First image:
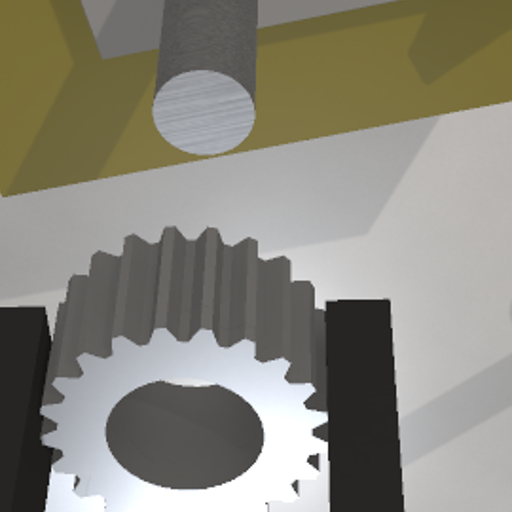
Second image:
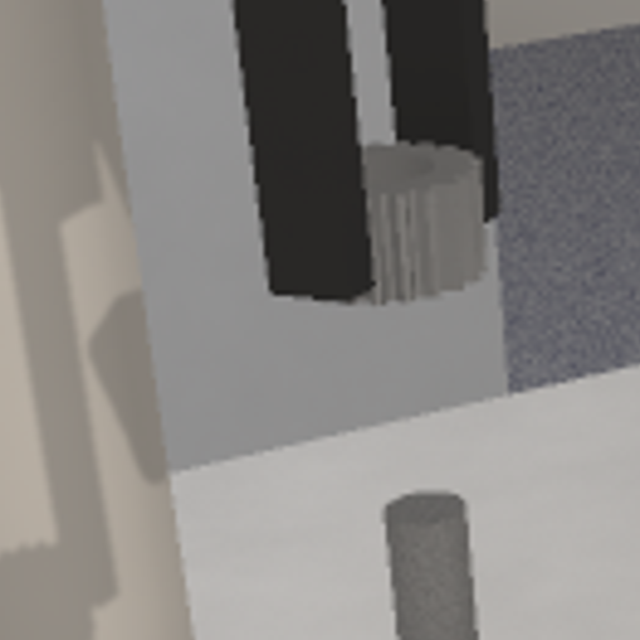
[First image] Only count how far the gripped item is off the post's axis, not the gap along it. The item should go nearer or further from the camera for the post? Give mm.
Nearer, 2.0 mm.

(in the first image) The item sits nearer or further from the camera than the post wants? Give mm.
Further, 2.0 mm.

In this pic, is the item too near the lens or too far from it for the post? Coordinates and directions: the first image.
Too far
